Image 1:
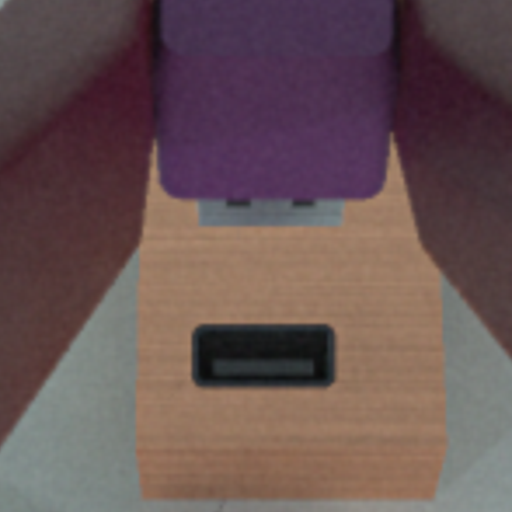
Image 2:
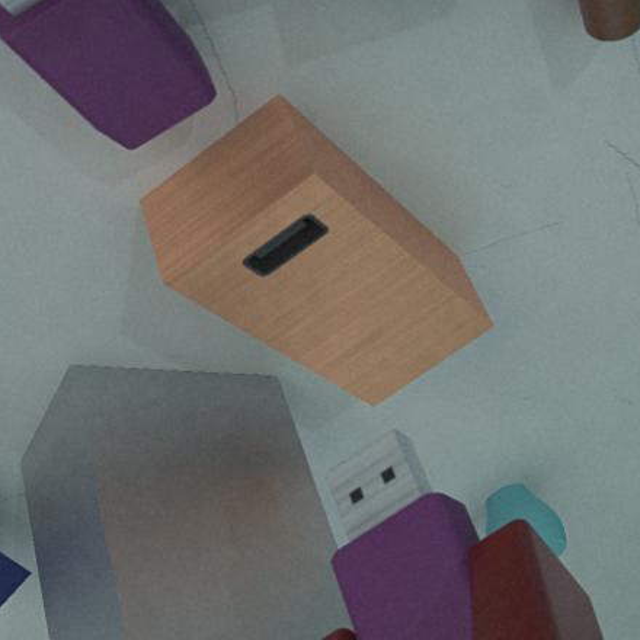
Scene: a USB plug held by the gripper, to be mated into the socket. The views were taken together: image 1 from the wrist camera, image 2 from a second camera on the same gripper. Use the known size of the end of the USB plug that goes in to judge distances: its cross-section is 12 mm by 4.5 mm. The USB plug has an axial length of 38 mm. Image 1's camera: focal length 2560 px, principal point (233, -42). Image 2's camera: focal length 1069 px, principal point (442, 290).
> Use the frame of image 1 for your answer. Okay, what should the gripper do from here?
It's lined up and straight, so push it straight in.
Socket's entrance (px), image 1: (263, 355)
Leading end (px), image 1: (269, 202)
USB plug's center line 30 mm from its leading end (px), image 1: (275, 52)
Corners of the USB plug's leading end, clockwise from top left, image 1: (198, 177), (341, 177), (342, 227), (197, 227)
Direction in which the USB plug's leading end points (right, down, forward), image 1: [0.00, 0.45, 0.89]
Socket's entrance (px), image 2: (285, 245)
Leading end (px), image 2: (367, 454)
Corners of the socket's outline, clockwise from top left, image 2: (245, 261), (307, 216), (325, 230), (264, 274)
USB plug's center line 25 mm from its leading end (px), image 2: (432, 620)
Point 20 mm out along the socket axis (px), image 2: (323, 342)
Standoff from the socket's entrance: 40.1 mm
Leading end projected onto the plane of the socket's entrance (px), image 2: (286, 246)
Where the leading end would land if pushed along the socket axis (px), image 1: (264, 353)
